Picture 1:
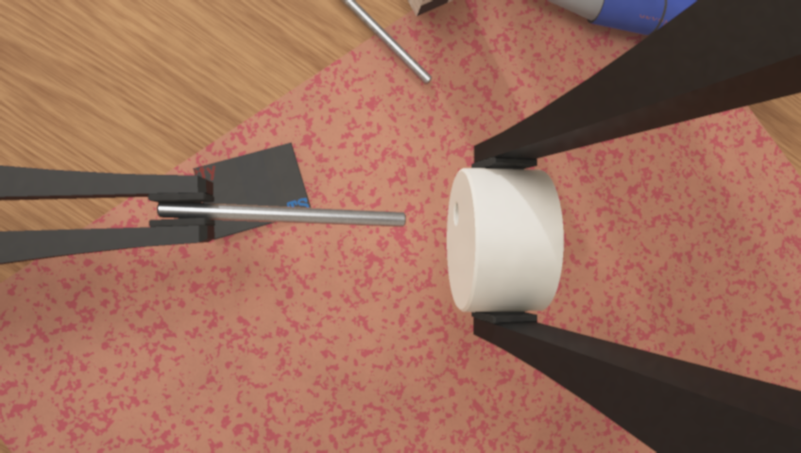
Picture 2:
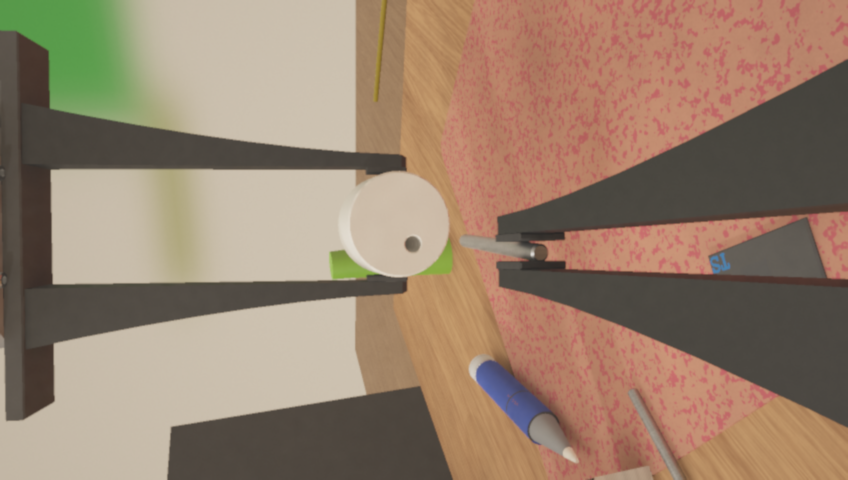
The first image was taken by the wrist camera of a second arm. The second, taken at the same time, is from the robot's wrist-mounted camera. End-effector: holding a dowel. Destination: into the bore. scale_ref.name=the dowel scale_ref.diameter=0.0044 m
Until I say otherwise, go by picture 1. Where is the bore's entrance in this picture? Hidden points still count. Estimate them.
(456, 213)

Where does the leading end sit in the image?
(405, 219)

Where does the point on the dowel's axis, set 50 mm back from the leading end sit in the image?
(223, 212)

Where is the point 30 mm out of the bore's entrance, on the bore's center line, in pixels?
(342, 212)

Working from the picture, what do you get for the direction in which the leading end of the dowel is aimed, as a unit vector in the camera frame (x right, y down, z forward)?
[0.98, 0.04, 0.20]

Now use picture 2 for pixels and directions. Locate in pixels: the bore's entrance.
(413, 244)

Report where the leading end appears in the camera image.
(465, 240)

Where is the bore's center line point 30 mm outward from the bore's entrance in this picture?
(440, 245)

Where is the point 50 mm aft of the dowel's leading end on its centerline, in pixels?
(515, 248)

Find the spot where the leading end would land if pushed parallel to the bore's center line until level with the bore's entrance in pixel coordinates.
(453, 240)

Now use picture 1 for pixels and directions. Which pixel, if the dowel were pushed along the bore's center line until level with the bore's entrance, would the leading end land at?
(445, 219)

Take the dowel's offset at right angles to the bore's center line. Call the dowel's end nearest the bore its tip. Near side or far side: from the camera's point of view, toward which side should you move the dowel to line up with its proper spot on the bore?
Near side

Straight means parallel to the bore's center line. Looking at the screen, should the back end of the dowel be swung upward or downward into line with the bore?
downward

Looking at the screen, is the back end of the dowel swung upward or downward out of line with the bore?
upward

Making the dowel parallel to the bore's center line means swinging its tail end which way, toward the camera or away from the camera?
Away

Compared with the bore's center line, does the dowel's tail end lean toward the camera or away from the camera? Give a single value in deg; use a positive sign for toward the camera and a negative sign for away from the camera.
6

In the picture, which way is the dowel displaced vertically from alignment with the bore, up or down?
Down

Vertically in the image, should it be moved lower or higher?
Higher
